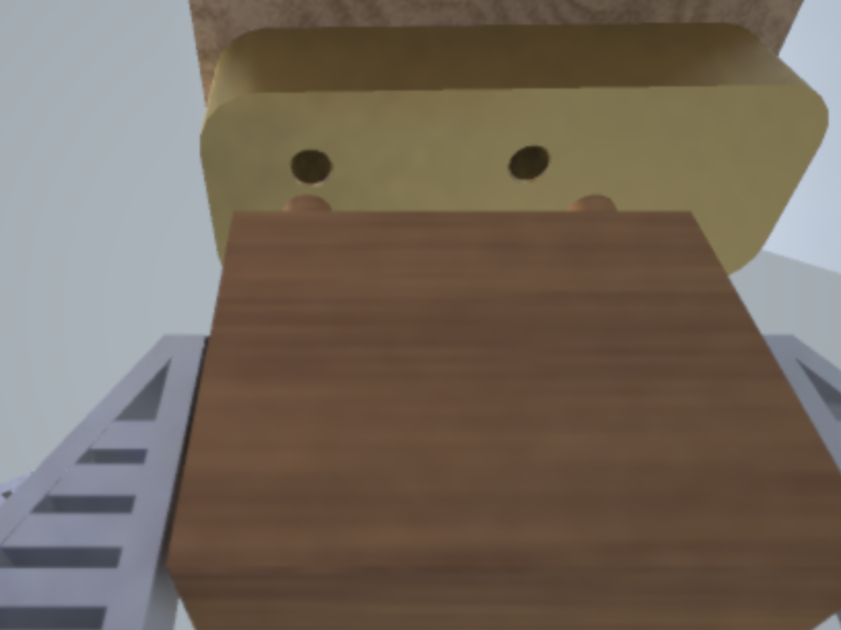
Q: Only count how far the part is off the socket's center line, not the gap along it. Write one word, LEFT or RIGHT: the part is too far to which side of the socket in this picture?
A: RIGHT
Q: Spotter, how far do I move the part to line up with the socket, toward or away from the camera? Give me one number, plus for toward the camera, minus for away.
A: -10 mm
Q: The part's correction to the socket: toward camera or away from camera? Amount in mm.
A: Away from camera, 10 mm.
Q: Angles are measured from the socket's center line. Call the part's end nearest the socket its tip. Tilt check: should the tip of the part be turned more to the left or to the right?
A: left
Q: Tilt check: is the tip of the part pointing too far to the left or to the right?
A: right
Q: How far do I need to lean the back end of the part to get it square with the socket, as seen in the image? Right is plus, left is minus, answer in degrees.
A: 2°
